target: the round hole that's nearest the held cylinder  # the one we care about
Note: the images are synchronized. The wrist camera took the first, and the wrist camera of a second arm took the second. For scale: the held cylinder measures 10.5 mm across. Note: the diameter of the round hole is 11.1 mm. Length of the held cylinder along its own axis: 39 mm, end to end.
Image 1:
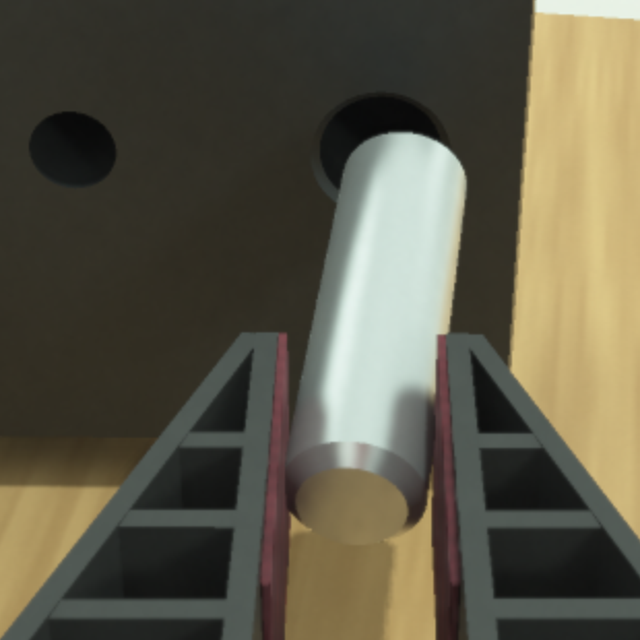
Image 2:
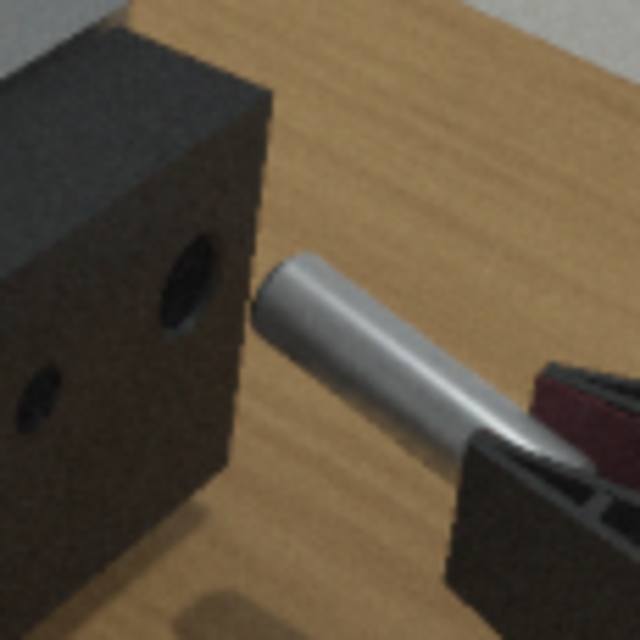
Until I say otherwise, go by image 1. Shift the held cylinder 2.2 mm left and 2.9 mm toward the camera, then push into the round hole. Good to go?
No. That move goes the wrong way. Tilt the held cylinder's rear end 7° right and 9° toward the camera, pivoting on its tip. Move the held cylinder 2.2 mm left and 2.9 mm away from the camera. Then guide it straight in.
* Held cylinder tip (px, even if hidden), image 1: (406, 173)
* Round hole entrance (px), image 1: (380, 155)
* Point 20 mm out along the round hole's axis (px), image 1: (382, 270)
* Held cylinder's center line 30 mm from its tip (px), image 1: (365, 420)
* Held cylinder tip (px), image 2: (275, 287)
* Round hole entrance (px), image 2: (191, 284)
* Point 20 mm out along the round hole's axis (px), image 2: (352, 362)
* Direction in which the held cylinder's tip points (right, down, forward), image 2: [-0.66, -0.48, 0.58]
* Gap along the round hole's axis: 8.9 mm
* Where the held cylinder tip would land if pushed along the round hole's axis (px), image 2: (205, 253)
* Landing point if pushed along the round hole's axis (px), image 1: (404, 126)
